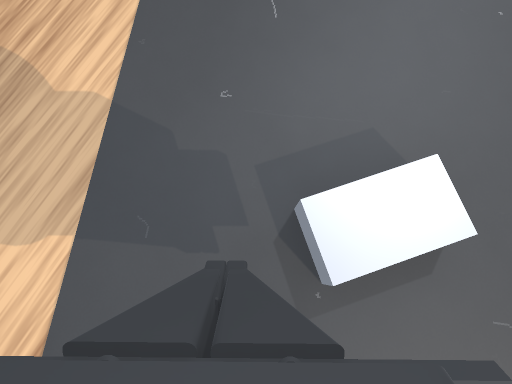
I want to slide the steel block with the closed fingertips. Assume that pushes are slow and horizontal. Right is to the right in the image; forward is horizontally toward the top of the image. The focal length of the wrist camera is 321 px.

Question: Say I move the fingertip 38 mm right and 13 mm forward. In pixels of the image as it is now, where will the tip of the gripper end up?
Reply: [327, 236]

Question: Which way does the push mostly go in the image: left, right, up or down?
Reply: right

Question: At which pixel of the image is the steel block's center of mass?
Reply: [378, 220]

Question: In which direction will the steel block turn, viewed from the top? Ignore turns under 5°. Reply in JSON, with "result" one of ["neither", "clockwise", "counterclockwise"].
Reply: {"result": "neither"}
